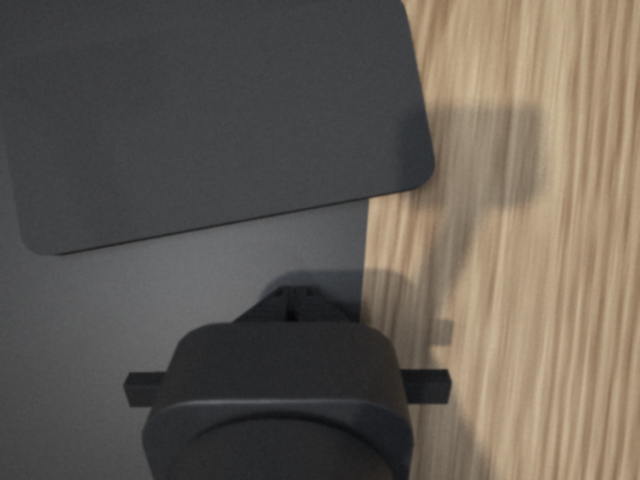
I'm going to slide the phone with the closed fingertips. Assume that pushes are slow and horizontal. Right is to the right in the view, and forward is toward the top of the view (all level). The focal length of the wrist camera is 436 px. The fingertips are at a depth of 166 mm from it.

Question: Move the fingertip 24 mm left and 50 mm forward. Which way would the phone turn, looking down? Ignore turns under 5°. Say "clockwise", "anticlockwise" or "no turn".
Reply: no turn
